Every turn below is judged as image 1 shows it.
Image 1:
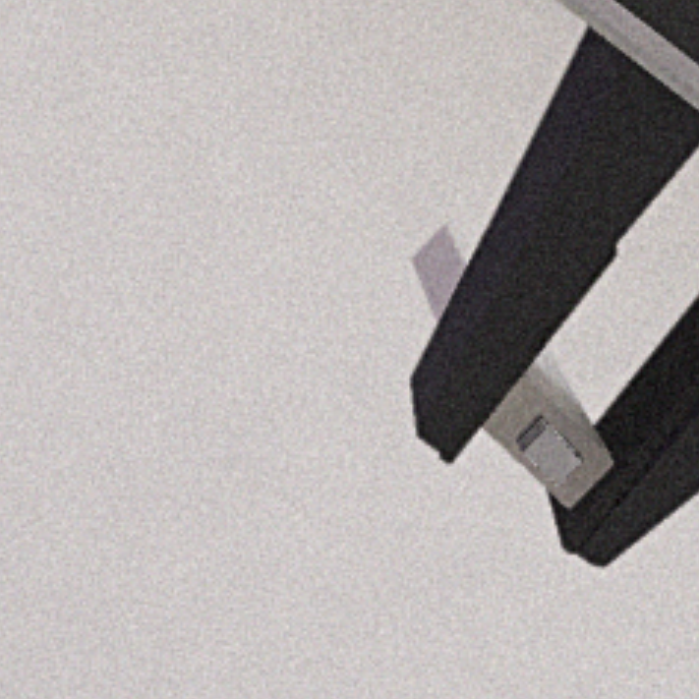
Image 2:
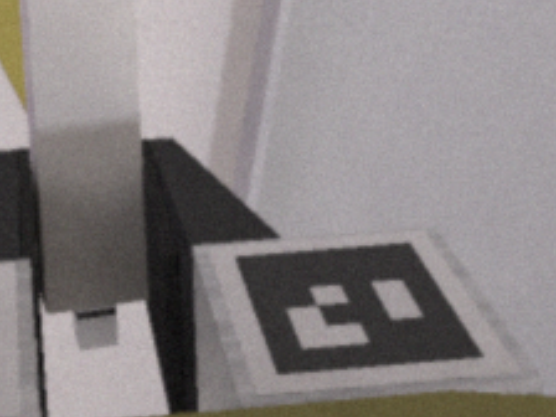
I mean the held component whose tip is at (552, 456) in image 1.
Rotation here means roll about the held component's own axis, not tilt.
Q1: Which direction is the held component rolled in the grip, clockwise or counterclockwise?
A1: clockwise
